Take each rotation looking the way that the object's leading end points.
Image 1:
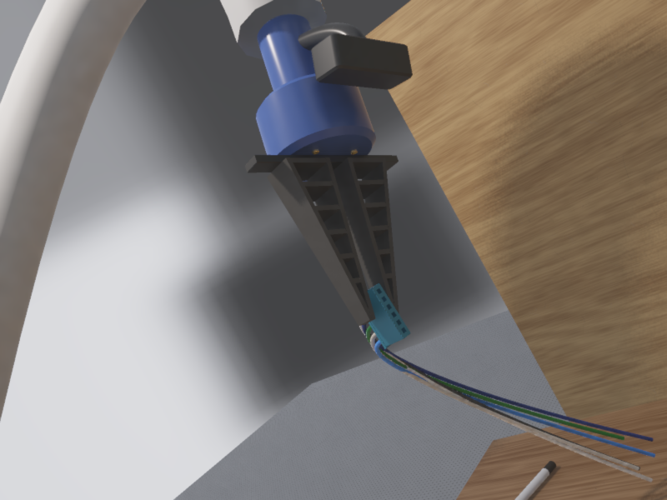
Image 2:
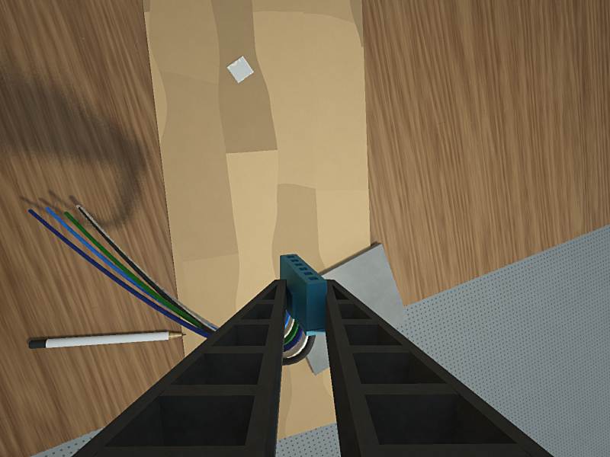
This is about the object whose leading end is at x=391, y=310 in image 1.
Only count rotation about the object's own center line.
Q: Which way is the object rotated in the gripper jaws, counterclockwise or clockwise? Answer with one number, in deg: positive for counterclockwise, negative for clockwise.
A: -18

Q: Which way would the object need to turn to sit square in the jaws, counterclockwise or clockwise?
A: counterclockwise
